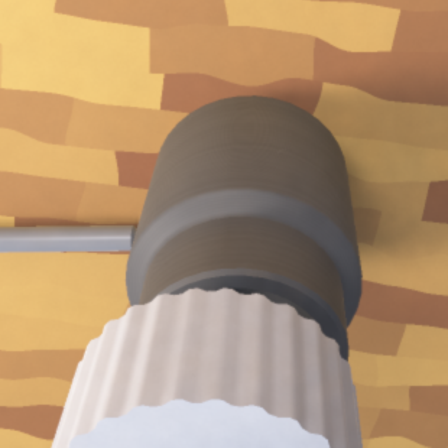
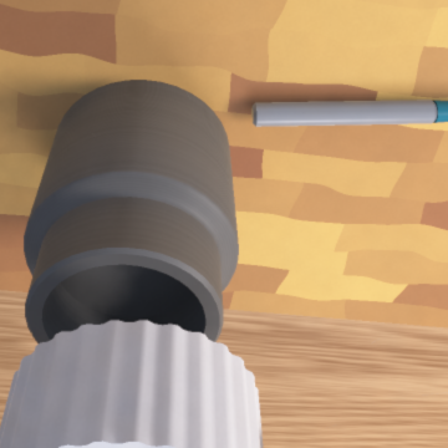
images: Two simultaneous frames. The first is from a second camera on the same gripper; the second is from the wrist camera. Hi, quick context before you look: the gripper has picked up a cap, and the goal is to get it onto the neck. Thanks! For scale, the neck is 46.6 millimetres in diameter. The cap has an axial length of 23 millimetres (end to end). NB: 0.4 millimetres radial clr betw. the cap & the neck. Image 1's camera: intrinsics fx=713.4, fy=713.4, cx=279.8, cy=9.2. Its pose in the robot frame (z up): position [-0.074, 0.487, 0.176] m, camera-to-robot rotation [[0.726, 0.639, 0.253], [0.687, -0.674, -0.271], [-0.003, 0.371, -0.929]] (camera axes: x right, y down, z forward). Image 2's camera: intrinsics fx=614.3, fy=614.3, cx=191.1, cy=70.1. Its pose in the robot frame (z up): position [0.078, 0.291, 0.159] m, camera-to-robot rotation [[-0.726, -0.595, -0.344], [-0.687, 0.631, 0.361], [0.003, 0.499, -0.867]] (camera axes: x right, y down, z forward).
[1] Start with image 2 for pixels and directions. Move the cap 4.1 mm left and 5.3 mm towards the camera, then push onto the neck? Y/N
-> Yes. It's already straight, so go ahead.
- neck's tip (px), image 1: (239, 358)
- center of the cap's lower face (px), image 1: (215, 400)
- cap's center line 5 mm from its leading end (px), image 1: (213, 424)
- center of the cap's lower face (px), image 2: (135, 398)
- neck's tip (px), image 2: (124, 322)
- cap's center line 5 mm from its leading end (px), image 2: (133, 421)
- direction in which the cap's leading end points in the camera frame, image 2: [0.00, -0.52, 0.85]
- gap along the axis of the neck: 14.9 mm
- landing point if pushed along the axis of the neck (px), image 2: (140, 338)
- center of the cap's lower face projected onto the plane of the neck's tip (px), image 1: (221, 338)
